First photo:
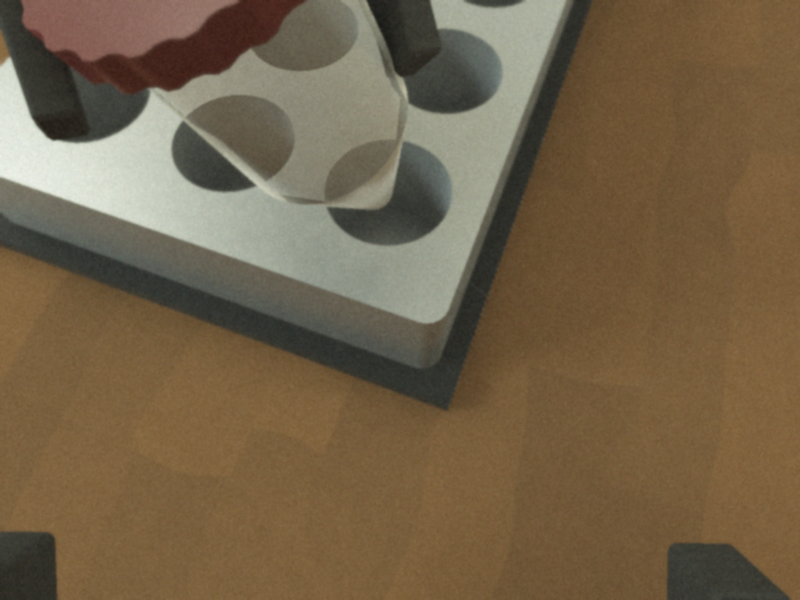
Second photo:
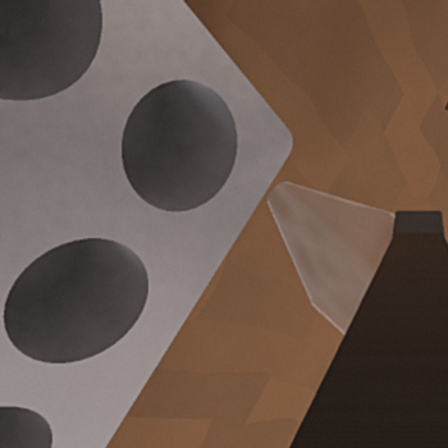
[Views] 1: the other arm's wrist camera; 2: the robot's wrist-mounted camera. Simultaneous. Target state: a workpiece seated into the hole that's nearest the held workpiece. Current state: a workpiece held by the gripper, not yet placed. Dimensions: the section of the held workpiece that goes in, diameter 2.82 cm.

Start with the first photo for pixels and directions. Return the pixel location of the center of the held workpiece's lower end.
(375, 192)
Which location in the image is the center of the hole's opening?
(388, 190)
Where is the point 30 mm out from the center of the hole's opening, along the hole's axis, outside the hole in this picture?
(385, 94)
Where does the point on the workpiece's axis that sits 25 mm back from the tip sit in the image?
(321, 122)
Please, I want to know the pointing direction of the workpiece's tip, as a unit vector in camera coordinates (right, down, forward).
[0.29, 0.28, 0.91]
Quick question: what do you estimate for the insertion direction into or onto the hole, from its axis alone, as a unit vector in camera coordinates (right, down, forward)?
[0.00, 0.43, 0.91]
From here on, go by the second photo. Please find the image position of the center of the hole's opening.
(185, 149)
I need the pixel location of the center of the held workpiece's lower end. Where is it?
(279, 193)
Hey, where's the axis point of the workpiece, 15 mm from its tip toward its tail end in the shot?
(324, 233)
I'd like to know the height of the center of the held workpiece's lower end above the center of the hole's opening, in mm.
18
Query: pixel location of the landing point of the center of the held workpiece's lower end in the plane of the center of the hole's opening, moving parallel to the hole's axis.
(227, 170)
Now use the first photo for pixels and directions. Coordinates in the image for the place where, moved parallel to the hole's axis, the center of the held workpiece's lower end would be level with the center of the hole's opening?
(378, 239)
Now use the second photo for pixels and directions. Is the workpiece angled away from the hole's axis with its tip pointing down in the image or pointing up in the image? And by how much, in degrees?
16 degrees up
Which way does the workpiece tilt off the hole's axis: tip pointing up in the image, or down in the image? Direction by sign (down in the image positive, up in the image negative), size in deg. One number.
-16
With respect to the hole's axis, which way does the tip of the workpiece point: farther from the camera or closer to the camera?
closer
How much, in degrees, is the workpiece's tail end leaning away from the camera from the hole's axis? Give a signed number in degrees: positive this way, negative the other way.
10
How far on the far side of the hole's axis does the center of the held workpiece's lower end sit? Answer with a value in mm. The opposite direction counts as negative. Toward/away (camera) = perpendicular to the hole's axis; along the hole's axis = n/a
13
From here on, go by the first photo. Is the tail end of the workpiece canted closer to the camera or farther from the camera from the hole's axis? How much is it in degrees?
7 degrees closer
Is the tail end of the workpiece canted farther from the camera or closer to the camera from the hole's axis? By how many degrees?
7 degrees closer
